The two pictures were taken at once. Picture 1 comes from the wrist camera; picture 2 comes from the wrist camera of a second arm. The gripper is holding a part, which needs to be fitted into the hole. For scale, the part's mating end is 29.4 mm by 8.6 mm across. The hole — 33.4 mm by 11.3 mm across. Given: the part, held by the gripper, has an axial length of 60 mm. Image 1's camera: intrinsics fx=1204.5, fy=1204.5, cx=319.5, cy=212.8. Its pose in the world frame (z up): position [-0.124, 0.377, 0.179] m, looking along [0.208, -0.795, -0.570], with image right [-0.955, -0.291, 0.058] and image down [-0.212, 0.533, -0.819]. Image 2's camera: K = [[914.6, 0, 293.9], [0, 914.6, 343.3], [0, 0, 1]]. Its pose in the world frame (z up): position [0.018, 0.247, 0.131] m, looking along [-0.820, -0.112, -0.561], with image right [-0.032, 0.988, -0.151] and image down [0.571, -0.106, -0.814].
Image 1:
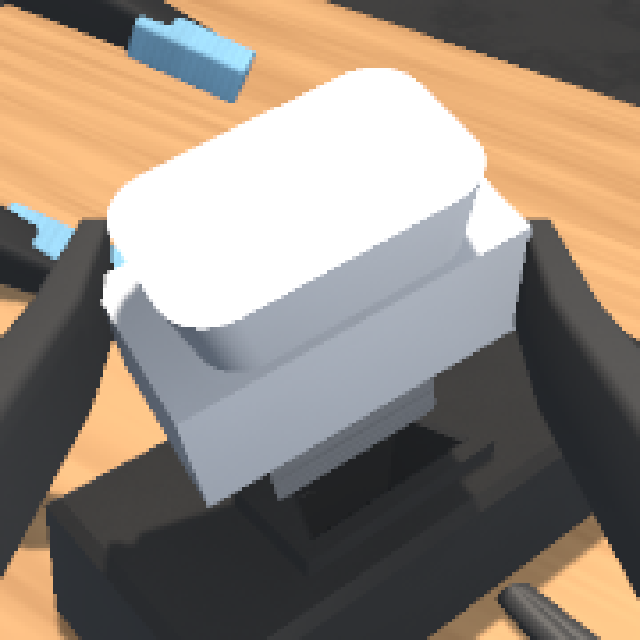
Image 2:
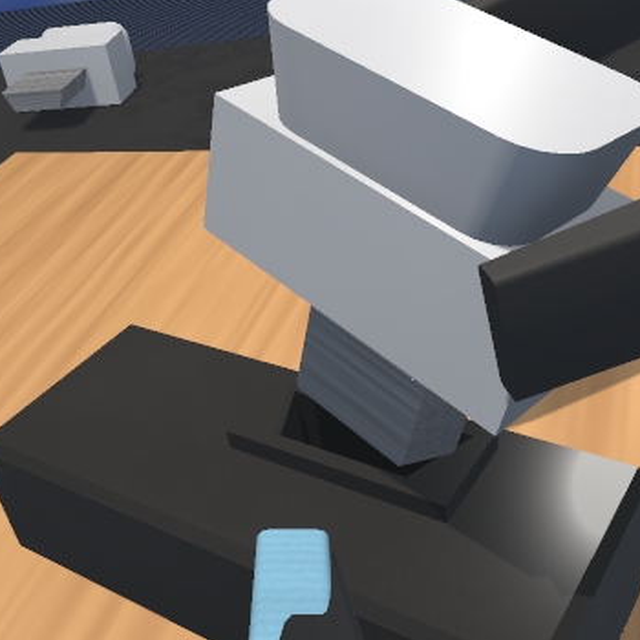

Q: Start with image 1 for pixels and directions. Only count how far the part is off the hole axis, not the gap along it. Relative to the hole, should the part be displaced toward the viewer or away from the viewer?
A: Away from the viewer
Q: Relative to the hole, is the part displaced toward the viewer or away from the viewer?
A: Toward the viewer
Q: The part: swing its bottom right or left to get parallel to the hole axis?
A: Left
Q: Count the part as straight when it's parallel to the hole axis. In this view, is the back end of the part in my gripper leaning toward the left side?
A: Yes
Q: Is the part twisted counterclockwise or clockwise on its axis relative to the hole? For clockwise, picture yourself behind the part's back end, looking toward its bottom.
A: Clockwise
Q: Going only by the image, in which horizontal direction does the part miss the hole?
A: Leftward
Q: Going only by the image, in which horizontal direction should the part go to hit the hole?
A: Rightward
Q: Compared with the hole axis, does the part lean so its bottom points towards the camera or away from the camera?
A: Away
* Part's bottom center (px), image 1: x=344, y=435
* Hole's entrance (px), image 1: x=368, y=463
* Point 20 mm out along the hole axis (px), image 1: x=378, y=372
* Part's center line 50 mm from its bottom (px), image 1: x=305, y=238
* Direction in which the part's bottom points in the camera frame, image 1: [0.12, 0.65, 0.75]
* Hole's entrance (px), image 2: x=357, y=430
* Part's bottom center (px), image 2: x=364, y=414
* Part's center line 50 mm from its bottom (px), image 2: x=438, y=129
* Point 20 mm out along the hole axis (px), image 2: x=342, y=332
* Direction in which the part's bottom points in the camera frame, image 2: [-0.13, 0.75, 0.64]
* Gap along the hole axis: 6.6 mm
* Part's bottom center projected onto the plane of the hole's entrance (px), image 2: x=368, y=445
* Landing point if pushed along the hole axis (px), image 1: x=341, y=464
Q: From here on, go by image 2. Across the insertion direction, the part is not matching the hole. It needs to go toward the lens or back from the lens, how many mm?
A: Back from the lens, 4.1 mm.
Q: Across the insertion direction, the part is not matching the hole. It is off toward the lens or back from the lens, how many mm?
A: Toward the lens, 4.1 mm.
